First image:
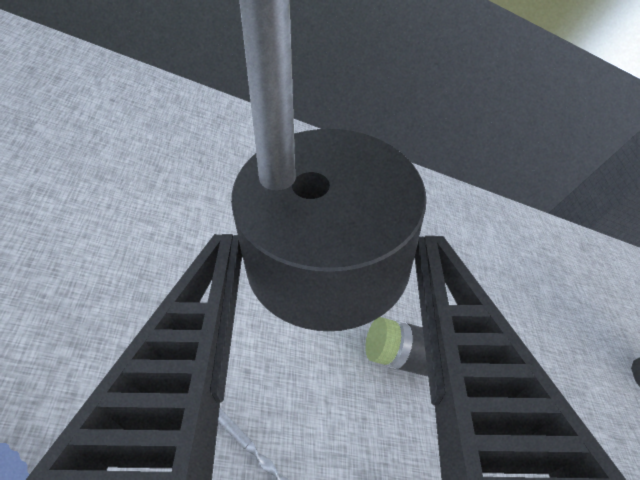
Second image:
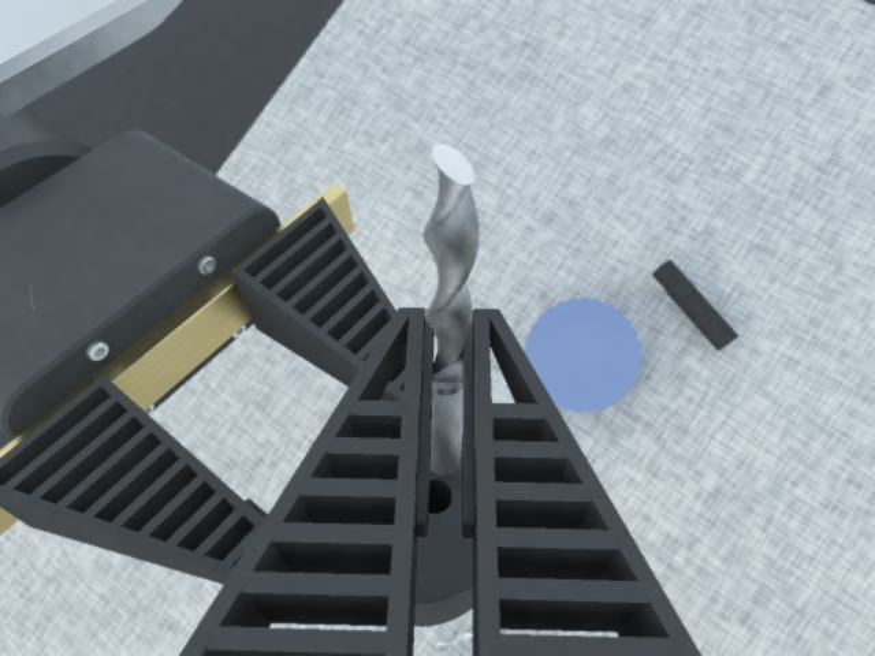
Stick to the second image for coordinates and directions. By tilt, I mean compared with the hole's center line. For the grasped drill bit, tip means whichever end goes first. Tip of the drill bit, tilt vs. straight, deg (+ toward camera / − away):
-2.0°

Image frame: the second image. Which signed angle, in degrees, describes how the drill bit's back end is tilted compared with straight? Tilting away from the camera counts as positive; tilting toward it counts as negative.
-2.0°

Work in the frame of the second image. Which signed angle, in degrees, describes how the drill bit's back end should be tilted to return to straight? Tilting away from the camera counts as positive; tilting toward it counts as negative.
+2.0°

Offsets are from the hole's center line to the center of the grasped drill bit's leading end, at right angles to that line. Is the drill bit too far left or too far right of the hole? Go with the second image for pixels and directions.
right

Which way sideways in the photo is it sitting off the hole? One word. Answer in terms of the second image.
right

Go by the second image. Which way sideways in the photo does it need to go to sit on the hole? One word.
left

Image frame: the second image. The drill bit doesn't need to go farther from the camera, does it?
No, it doesn't.

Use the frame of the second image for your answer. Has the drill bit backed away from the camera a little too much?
Yes

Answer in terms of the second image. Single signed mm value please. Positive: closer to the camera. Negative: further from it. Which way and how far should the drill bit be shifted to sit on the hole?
6.1
